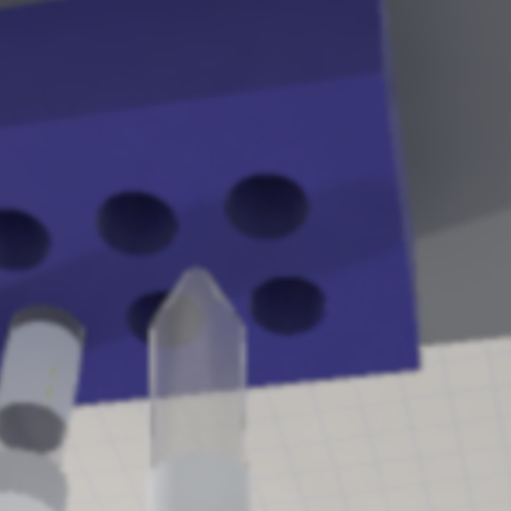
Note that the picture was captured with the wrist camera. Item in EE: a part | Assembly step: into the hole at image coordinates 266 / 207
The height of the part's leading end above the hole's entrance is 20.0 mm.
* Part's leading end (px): [196, 276]
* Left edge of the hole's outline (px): [224, 204]
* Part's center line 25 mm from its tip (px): [198, 472]
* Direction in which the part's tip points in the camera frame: [0.00, -0.77, 0.63]
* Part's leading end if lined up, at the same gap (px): [261, 331]
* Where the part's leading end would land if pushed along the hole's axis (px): [207, 152]
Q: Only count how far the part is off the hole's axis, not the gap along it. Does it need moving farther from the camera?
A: Yes.
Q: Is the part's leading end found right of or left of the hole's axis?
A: Left
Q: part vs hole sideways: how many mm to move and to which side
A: 6.8 mm, right
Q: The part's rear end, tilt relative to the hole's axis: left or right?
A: Right
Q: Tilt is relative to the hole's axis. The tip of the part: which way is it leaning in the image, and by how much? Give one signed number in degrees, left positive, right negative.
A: 4°
